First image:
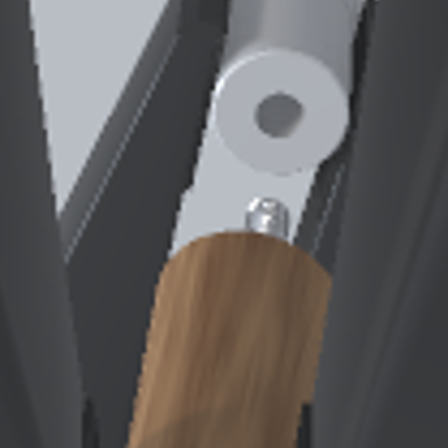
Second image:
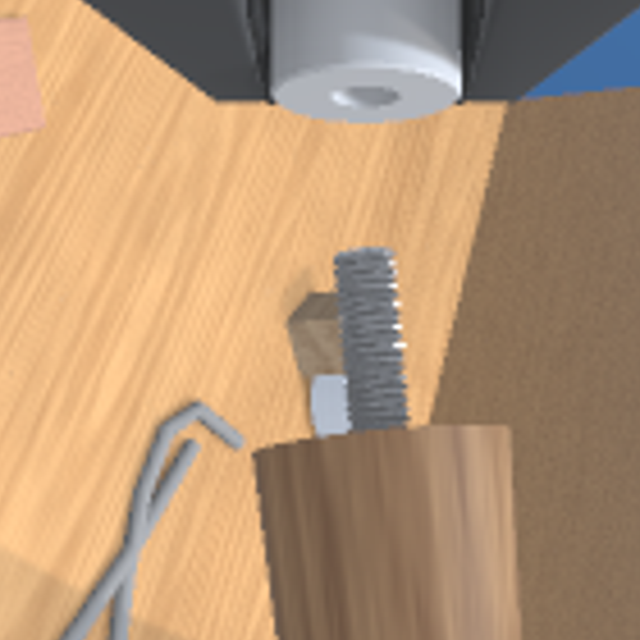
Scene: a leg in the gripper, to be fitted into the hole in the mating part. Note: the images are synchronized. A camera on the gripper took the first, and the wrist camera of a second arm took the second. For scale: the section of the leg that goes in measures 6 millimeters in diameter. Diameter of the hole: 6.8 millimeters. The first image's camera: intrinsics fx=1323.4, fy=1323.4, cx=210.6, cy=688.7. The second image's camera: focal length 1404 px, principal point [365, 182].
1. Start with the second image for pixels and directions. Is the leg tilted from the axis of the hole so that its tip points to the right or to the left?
left
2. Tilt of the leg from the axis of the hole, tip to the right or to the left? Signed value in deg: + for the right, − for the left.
-5.0
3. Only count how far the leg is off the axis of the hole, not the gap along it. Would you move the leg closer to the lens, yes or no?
No
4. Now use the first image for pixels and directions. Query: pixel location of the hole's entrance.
[279, 116]
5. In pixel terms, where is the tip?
[269, 216]
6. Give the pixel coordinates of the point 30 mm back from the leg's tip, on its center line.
[232, 380]
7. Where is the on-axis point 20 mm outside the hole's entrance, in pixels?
[271, 212]
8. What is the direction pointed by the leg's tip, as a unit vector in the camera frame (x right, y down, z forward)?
[0.17, -0.84, 0.52]
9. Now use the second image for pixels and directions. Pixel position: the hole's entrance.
[366, 97]
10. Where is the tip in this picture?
[363, 254]
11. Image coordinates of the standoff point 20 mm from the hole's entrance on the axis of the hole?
[366, 298]
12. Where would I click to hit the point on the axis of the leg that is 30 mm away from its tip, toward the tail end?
[394, 588]
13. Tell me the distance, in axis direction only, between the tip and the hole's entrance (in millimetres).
16.4 mm
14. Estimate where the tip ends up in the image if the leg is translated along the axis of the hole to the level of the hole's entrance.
[362, 86]
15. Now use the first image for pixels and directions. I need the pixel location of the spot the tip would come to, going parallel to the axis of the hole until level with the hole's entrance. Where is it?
[276, 138]
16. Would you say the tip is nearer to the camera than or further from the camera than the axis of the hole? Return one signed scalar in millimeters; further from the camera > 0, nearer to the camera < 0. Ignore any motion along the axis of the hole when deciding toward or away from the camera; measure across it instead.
3.5
